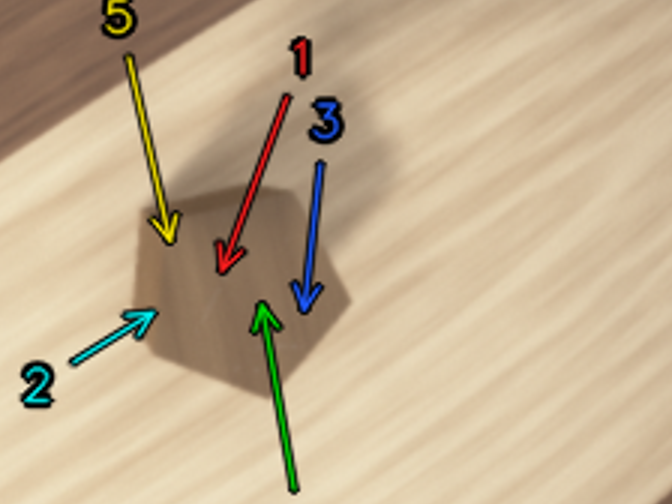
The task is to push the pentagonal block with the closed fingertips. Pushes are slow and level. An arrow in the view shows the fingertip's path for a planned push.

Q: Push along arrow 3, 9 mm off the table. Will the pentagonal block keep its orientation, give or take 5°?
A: No
